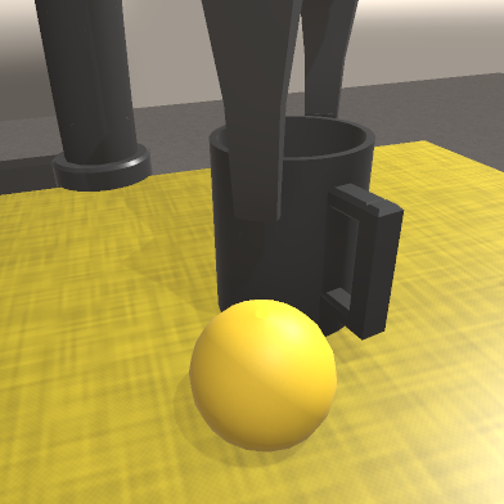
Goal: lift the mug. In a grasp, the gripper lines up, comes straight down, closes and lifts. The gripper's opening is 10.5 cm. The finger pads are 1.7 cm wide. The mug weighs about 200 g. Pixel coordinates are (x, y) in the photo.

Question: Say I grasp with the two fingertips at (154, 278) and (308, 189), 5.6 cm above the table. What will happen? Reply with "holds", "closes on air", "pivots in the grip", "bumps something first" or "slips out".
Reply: holds
